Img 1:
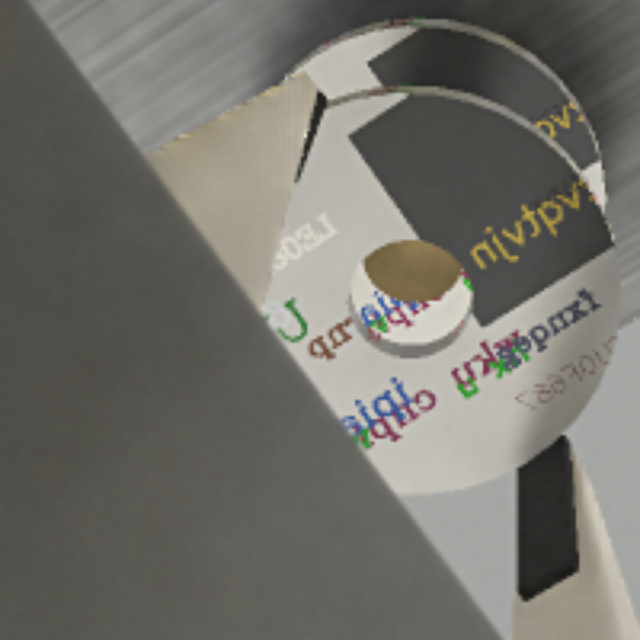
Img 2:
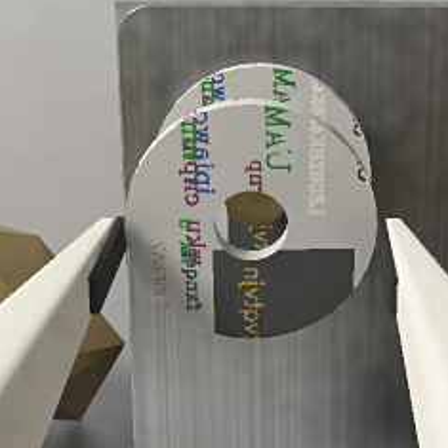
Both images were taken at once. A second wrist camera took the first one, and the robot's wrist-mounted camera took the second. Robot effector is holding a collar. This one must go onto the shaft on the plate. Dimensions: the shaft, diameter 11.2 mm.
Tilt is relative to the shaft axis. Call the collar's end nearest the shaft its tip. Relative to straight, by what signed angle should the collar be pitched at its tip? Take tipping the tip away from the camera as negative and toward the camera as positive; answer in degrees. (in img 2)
-3°

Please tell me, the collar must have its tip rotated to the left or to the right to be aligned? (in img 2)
To the right.

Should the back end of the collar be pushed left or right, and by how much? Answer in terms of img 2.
Left, 3°
